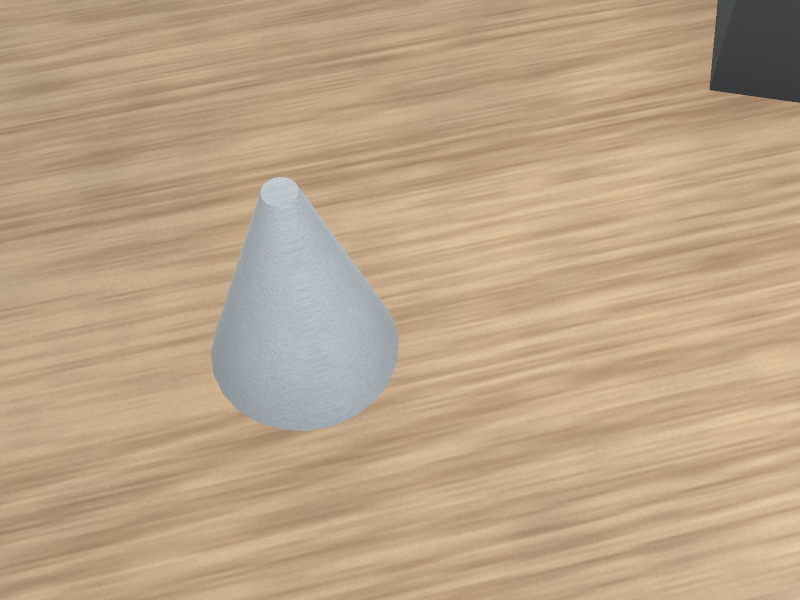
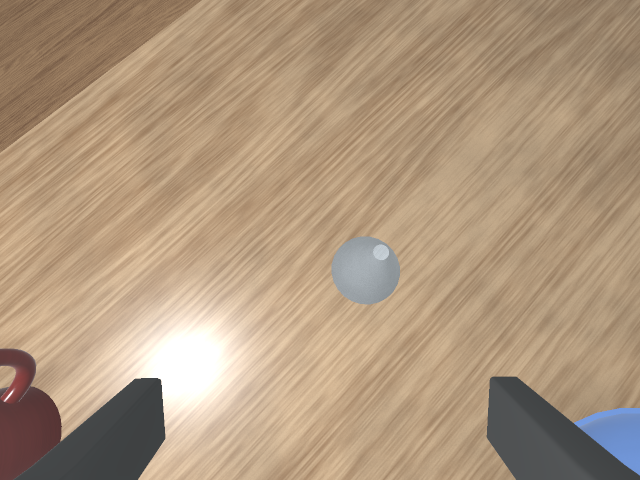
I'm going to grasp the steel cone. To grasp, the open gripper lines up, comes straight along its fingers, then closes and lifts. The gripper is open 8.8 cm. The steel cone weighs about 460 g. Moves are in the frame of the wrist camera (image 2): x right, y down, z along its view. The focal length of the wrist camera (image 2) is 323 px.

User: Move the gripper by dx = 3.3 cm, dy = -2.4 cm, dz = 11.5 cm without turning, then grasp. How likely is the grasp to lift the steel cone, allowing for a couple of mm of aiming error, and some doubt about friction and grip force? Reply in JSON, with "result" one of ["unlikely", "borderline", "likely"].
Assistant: {"result": "borderline"}
